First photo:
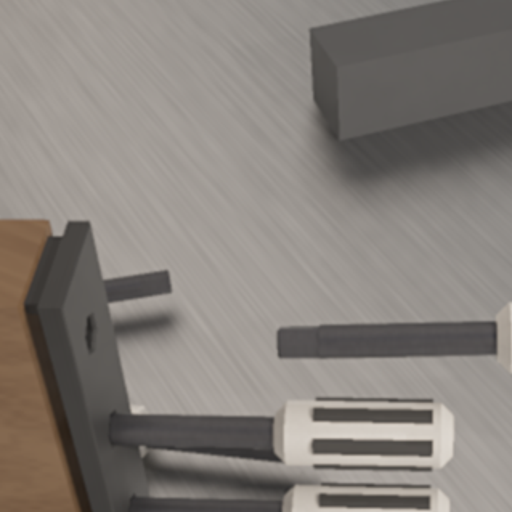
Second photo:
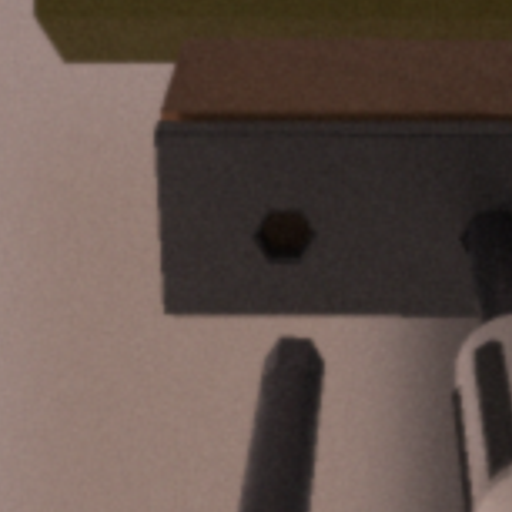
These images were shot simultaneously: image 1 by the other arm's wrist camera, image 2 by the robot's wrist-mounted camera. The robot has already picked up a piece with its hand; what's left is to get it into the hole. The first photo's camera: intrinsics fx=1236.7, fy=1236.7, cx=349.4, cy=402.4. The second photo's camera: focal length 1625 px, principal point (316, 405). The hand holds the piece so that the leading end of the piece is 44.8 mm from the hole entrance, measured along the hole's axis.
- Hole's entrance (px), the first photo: (91, 333)
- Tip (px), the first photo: (278, 342)
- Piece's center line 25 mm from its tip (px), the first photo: (382, 340)
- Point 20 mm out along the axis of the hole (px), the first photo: (173, 334)
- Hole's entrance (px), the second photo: (286, 237)
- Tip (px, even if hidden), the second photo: (294, 359)
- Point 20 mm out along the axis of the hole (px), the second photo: (280, 289)
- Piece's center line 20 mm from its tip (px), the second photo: (285, 428)
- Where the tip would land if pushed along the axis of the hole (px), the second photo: (304, 231)
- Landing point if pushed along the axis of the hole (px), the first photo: (94, 339)

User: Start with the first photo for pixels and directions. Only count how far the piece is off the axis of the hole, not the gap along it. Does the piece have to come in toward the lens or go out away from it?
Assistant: in

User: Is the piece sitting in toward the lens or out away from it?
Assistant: out

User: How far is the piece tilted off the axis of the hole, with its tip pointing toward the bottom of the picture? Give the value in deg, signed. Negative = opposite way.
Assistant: +2.1

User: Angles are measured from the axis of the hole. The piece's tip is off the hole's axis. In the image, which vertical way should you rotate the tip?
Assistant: Up
